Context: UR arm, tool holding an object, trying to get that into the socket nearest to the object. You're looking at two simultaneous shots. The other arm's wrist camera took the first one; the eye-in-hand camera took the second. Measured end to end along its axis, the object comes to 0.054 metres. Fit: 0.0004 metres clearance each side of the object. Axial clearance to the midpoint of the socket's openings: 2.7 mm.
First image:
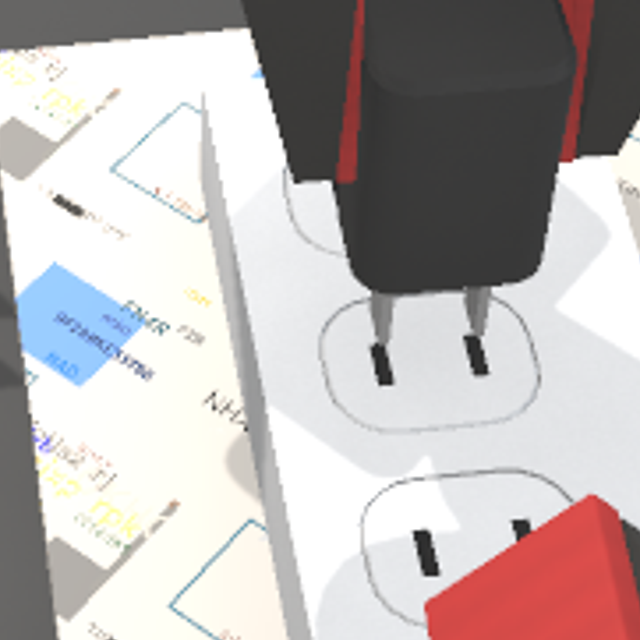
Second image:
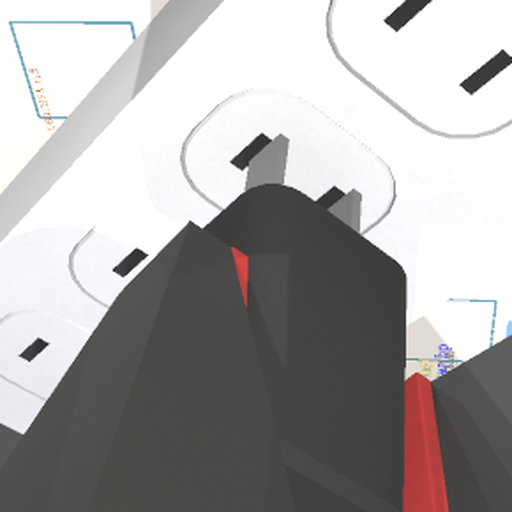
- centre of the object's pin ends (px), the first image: (426, 324)
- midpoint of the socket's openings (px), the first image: (429, 359)
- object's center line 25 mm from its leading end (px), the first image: (443, 195)
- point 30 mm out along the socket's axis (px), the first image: (452, 214)
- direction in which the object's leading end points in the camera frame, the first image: [0.04, 0.65, 0.76]
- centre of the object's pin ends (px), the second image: (306, 176)
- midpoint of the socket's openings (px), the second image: (288, 178)
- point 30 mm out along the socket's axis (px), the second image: (260, 347)
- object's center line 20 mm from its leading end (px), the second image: (294, 282)
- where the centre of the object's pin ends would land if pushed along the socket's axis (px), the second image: (308, 163)
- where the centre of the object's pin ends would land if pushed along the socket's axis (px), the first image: (424, 336)

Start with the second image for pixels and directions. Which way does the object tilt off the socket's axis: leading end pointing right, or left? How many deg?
2° left

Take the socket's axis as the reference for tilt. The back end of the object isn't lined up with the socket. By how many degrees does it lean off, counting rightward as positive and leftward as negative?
+2°

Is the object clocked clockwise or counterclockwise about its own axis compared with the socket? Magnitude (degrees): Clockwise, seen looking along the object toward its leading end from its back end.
1° clockwise

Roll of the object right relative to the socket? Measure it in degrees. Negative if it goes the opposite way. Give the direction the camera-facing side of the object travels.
1

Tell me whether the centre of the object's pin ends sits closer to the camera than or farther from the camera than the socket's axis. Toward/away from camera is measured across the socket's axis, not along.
closer

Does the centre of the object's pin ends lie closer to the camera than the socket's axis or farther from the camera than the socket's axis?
closer

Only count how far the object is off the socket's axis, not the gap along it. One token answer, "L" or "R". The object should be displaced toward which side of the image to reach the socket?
L

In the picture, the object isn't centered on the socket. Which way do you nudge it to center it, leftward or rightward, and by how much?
Leftward, 2.3 mm

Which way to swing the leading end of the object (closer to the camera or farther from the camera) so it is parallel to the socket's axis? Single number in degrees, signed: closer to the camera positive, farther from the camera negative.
2

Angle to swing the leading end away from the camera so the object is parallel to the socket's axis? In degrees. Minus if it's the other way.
-2

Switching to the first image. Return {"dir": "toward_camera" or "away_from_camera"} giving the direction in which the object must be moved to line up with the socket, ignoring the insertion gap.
{"dir": "toward_camera"}

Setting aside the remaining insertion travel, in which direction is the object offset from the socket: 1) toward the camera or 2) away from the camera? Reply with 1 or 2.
2
